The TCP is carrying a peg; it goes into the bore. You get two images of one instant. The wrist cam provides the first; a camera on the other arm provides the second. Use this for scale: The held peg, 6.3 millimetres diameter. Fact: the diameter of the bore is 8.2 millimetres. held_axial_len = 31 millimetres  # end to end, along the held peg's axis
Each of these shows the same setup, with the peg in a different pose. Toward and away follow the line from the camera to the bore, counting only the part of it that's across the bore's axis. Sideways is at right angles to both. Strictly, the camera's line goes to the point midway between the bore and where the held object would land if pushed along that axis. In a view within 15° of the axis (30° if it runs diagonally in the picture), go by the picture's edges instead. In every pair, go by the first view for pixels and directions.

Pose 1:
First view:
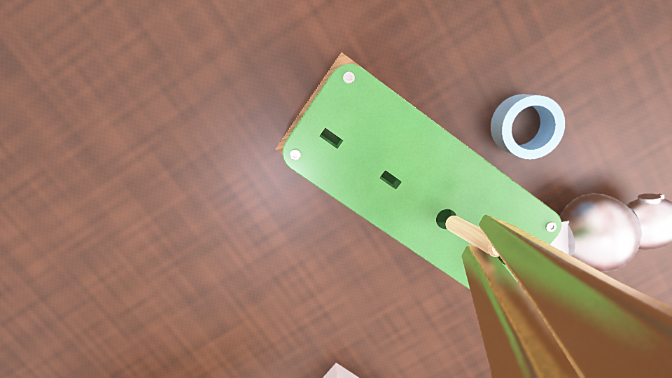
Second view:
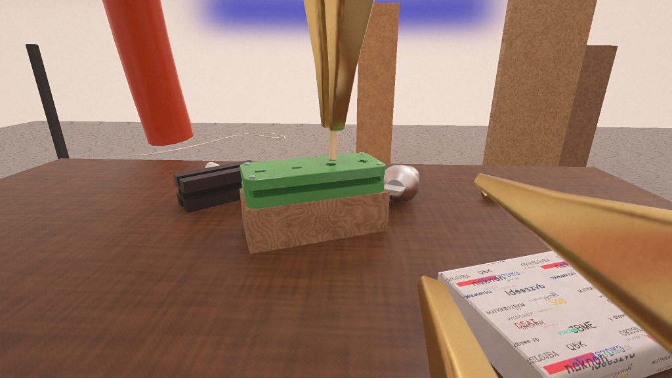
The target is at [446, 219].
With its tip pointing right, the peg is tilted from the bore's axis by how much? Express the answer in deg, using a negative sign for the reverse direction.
-9

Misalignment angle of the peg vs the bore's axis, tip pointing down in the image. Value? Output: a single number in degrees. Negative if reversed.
5

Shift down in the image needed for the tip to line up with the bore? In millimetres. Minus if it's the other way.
-0.5
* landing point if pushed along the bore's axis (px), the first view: [449, 220]

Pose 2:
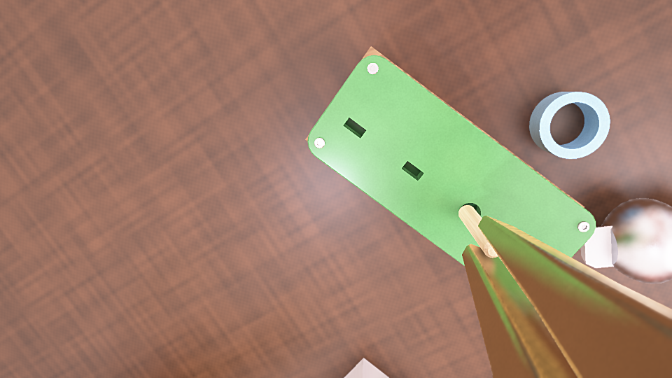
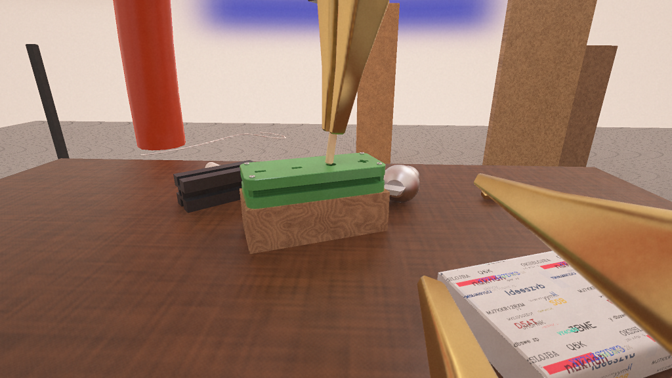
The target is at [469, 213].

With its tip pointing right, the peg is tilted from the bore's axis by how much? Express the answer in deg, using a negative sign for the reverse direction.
-6

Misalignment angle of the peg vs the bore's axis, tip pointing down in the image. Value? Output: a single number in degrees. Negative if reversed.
-5

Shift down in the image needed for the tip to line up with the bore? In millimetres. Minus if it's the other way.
0.7
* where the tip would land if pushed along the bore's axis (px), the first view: [465, 211]

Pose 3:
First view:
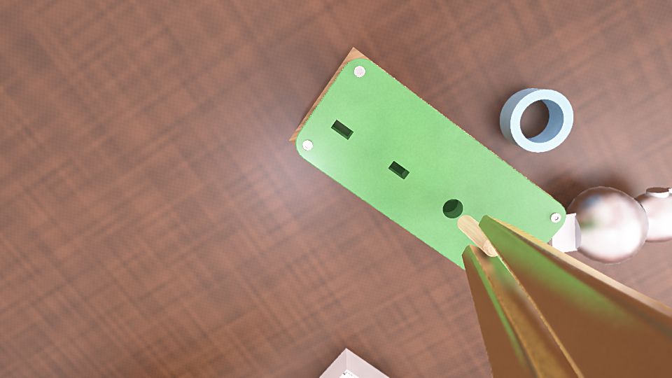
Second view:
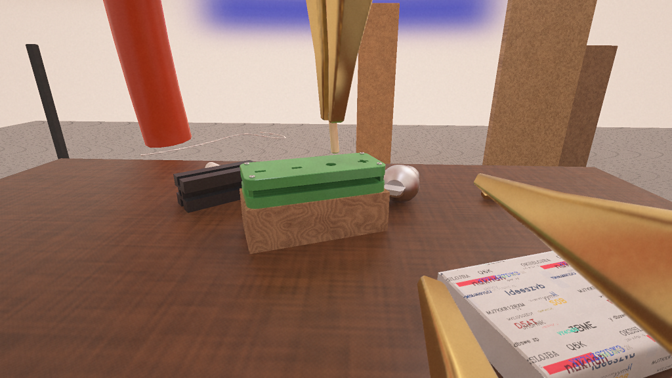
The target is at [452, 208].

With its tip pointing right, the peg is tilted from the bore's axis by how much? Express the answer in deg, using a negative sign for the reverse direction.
0

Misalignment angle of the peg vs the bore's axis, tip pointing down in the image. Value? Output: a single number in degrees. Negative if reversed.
6

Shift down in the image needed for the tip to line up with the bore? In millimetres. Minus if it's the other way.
-2.5
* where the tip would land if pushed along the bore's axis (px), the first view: [458, 214]

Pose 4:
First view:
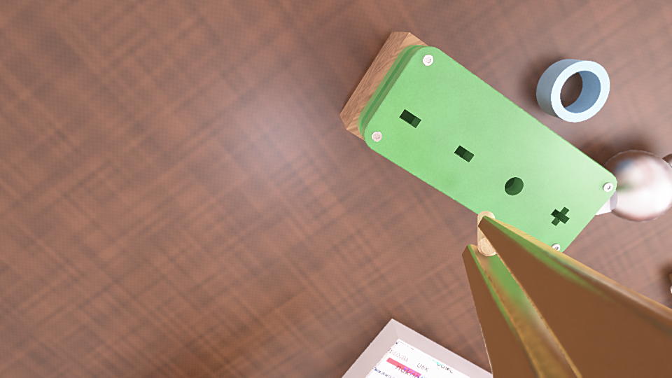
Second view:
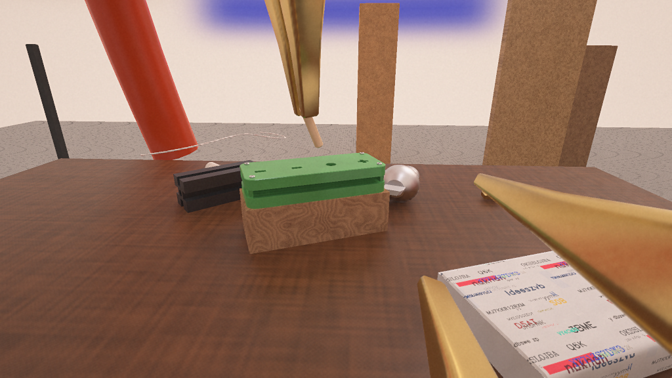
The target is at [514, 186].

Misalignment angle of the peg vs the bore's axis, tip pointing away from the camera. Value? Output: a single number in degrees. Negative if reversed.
22

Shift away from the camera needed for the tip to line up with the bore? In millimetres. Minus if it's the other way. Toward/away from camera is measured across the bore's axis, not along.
11.7
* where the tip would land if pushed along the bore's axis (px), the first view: [467, 199]

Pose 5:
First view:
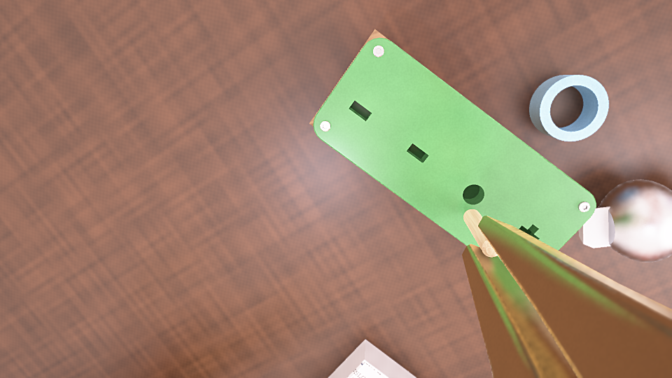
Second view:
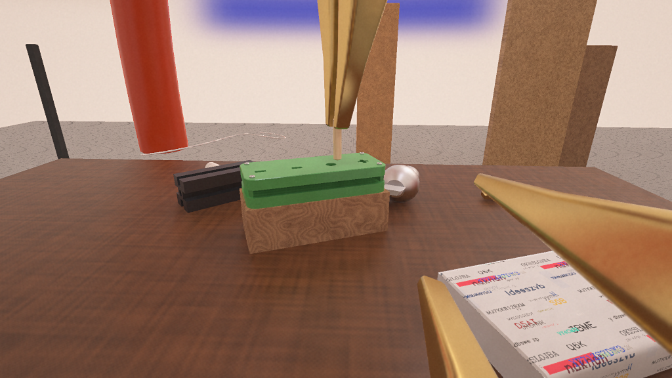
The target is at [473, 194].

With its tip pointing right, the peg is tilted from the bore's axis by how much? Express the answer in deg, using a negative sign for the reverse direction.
0

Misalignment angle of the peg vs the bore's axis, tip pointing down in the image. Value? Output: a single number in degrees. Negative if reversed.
0

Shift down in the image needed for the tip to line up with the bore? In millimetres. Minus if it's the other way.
-7.0
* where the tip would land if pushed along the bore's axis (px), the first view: [468, 211]

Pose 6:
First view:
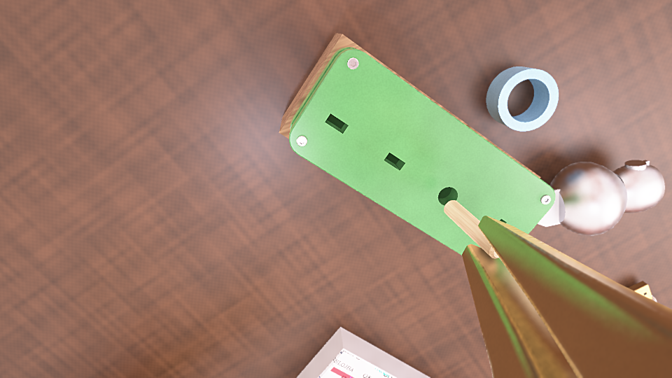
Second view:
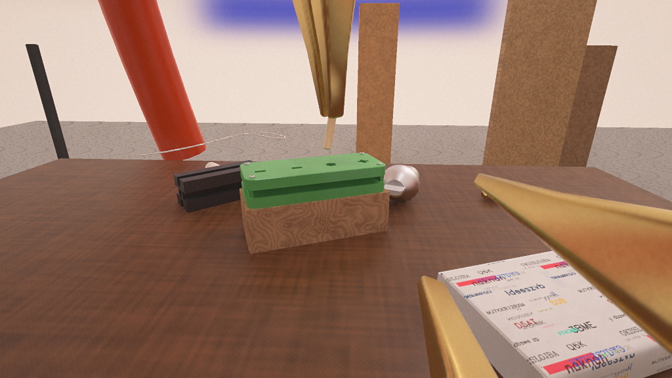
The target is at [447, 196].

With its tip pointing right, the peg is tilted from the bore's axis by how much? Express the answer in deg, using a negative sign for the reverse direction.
-11

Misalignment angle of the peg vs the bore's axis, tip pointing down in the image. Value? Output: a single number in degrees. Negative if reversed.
-4

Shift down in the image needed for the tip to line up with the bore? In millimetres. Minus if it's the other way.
1.1
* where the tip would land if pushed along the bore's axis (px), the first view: [439, 194]
